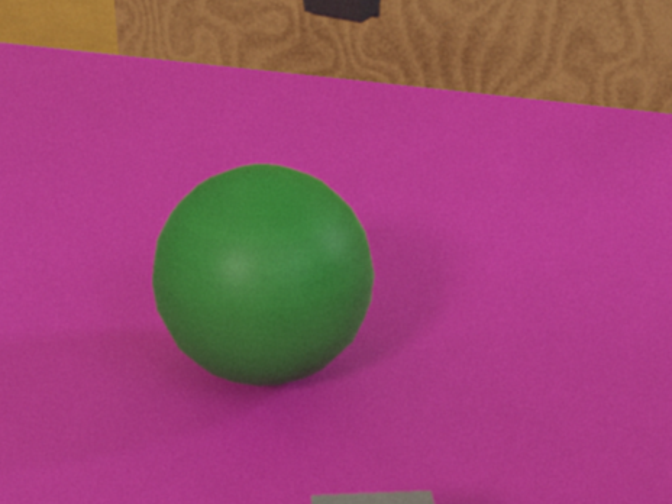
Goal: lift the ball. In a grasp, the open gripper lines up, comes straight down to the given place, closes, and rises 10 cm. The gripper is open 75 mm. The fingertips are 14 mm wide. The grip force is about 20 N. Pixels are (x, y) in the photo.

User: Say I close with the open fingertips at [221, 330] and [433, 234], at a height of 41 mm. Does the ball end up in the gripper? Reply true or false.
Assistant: false
